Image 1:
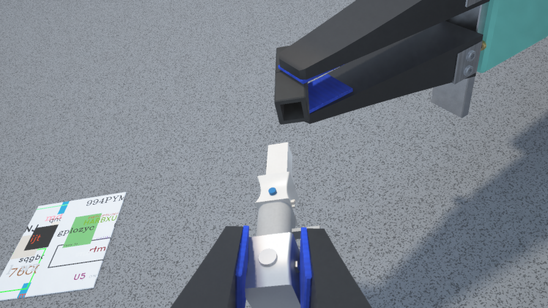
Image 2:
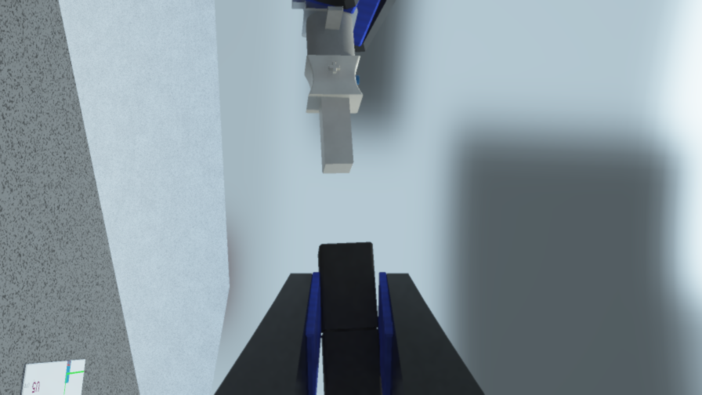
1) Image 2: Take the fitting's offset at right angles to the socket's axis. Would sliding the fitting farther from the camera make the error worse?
Yes

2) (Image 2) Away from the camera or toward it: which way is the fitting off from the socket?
away

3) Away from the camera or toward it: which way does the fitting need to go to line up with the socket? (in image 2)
toward
